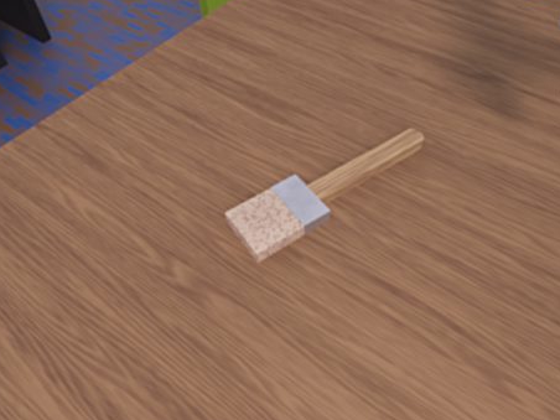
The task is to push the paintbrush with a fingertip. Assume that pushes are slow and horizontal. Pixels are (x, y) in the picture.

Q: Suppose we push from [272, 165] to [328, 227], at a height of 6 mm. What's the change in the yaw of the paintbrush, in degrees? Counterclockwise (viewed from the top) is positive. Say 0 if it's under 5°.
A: 32
